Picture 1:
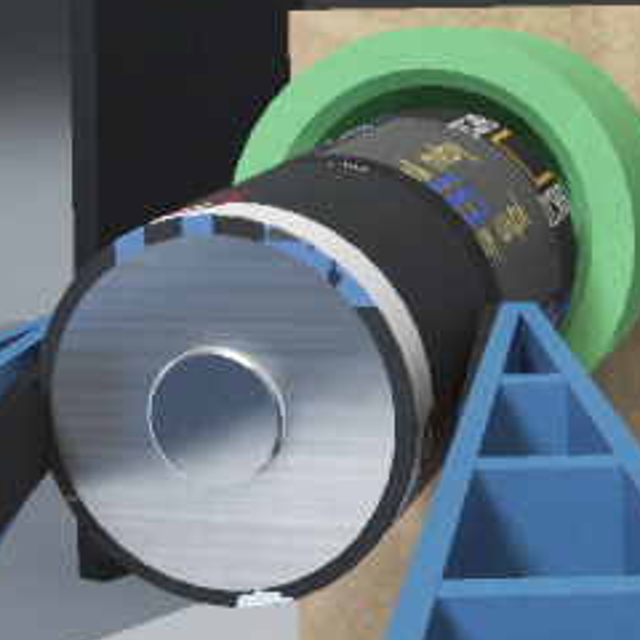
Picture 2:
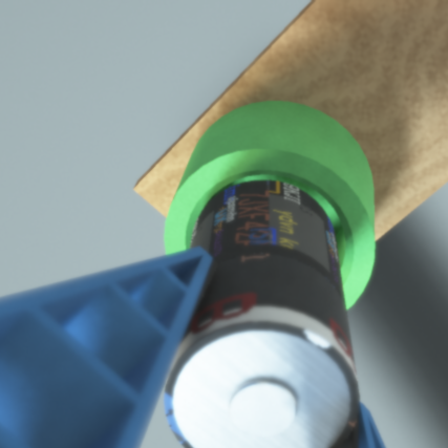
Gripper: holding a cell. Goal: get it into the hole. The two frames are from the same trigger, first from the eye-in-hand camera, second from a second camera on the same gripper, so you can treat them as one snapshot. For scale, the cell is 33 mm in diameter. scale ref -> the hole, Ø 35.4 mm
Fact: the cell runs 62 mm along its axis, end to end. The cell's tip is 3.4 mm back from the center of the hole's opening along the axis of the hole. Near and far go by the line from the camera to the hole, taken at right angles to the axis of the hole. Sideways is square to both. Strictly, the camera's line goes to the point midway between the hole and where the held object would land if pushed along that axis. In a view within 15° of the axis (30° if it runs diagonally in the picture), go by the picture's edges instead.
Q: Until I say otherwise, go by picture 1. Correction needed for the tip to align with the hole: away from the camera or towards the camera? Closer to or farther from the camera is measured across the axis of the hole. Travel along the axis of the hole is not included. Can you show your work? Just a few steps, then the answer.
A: Picture 1: tip at (437, 249), hole at (426, 237)
Picture 2: tip at (264, 248), hole at (269, 249)
Let g be the gap along the axis, d the offset away from picture 1's camera, and s the offset downward in picture 1
s ≈ 1.8 mm
In picture 1 it looks -0.6 mm out along the axis: 0.29 g + 0.96 d - 0.01 s = -0.6
In picture 2 it looks -0.1 mm out along the axis: 0.49 g + 0.17 d - 0.85 s = -0.1
Solving: g = 3.5 mm, d = -1.7 mm
Answer: away
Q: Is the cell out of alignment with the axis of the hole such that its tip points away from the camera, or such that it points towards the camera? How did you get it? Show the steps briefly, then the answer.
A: If it were straight, the cell would be seen about 17° from end-on
It's seen about 21° from end-on
Its tail end leans 21 - 17 = 4° away from the camera, so its tip points towards the camera
Answer: towards
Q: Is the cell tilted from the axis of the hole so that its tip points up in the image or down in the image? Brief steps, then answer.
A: Tip at (437, 249)
50 mm back along its center line: (271, 375)
If it were straight, that would be at (284, 318)
The difference has a component of 47.7 px down in the image
At about 11.53 px/mm, that's 47.7 / 11.53 = 4.1 mm
Its tail end leans asin(4.1 / 50) = 5° that way, so its tip points up in the image
Answer: up
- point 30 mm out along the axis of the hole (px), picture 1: (345, 270)
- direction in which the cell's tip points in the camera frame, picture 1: [0.19, -0.11, 0.97]
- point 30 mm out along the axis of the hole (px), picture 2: (256, 320)
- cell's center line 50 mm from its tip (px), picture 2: (263, 370)
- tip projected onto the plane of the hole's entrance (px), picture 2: (265, 240)
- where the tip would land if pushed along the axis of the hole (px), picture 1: (445, 246)
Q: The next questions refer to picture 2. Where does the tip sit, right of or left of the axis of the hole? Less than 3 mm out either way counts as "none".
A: none
